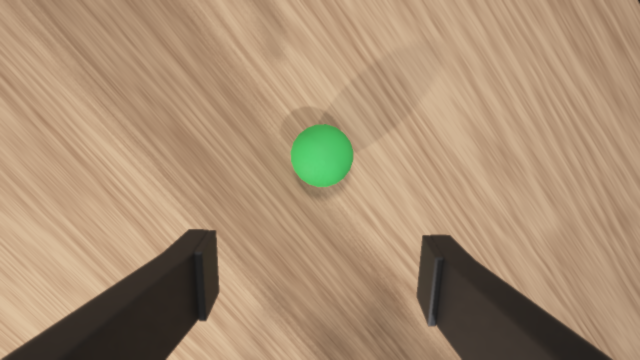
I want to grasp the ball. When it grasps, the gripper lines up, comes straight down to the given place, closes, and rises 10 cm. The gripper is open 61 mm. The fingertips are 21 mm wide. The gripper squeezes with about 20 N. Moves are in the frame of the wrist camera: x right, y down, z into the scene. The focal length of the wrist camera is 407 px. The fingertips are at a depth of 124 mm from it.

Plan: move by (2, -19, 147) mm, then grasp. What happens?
It slips out of the fingers as they lift.

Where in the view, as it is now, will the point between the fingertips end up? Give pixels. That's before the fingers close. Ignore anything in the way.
(323, 189)

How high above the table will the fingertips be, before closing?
29 mm

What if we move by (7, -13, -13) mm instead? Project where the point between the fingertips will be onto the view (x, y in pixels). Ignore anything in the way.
(342, 224)

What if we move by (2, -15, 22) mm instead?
(325, 209)

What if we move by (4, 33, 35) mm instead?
(329, 329)

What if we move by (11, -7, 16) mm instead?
(350, 234)
